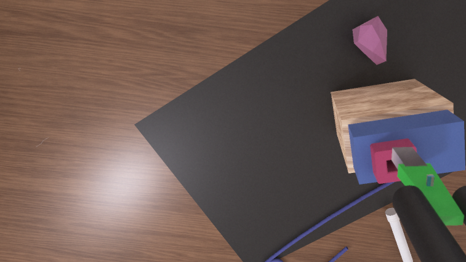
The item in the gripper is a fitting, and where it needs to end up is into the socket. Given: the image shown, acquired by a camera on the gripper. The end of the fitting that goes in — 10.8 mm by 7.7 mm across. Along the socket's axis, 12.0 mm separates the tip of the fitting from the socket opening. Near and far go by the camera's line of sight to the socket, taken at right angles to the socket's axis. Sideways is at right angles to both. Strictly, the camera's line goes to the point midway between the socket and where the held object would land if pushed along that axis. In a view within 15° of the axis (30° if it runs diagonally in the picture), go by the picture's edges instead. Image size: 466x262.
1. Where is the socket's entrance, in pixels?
(396, 165)
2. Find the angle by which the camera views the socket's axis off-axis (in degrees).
31.9°
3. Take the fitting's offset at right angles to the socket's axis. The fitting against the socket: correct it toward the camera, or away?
away
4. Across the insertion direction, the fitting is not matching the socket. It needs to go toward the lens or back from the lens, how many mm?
Back from the lens, 12.7 mm.
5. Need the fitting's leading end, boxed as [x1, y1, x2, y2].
[391, 146, 411, 159]
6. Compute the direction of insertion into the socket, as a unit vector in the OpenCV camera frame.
[0.03, -0.27, 0.96]
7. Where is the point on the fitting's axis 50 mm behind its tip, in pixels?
(442, 208)
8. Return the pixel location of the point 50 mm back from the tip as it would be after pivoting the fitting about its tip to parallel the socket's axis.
(438, 206)
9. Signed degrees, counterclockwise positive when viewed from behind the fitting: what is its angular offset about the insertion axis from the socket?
-8.2
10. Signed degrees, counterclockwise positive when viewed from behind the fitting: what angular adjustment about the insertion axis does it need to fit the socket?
+8.2
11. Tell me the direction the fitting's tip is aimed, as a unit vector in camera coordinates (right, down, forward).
[0.00, -0.29, 0.96]
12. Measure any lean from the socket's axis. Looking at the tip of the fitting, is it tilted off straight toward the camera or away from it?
Toward
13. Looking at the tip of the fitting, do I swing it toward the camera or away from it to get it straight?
Away
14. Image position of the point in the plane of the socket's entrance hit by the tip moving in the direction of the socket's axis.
(395, 144)
